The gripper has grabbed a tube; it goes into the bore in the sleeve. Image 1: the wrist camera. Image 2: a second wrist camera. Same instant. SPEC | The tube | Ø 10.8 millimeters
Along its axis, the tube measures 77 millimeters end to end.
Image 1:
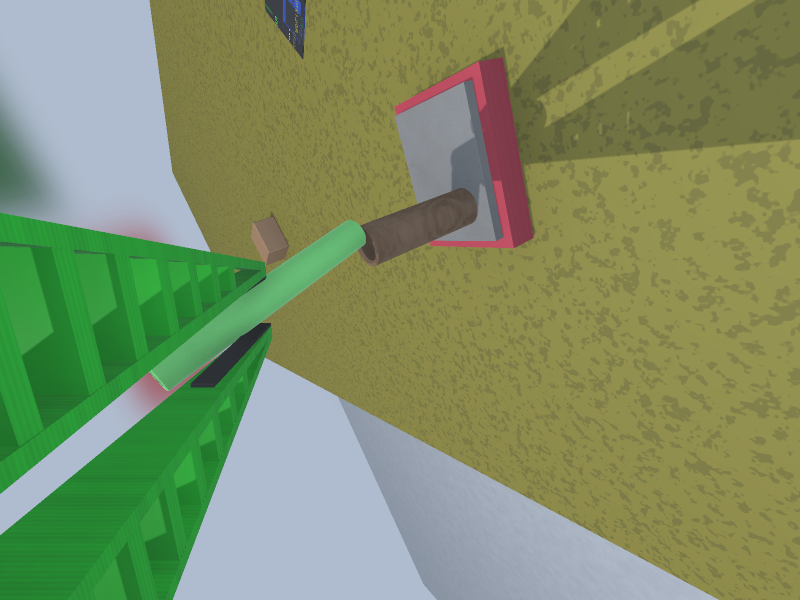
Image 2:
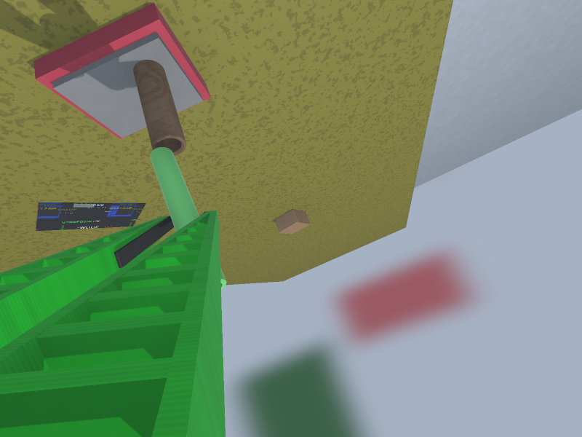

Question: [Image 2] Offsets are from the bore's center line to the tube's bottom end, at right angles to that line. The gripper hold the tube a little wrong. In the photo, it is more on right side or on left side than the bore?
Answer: Left side
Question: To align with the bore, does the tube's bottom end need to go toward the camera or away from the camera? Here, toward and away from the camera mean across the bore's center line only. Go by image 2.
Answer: toward
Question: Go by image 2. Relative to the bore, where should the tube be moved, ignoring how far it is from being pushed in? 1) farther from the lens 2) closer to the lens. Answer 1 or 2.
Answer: 2
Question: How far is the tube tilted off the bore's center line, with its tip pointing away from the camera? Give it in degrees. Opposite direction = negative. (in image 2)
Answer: 15
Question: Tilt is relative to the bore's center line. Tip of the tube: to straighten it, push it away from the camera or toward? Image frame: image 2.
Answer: Toward
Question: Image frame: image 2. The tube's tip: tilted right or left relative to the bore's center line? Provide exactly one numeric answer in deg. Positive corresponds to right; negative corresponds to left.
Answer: -4
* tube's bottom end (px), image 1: (355, 233)
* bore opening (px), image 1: (365, 246)
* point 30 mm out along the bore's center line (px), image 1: (290, 277)
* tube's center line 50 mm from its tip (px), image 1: (241, 313)
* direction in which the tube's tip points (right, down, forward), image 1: [0.61, -0.57, 0.55]
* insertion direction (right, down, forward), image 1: [0.80, -0.40, 0.45]
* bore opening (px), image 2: (169, 147)
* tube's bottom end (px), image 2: (162, 156)
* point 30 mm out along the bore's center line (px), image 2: (184, 199)
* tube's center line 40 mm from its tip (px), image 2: (184, 214)
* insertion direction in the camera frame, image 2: [-0.35, -0.88, 0.31]
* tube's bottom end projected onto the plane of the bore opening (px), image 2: (161, 153)
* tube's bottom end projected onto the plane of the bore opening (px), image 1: (358, 231)
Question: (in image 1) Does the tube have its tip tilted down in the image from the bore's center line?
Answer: no
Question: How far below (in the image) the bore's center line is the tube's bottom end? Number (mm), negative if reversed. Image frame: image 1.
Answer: -6.0
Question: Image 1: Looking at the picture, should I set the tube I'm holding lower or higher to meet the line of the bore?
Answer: lower
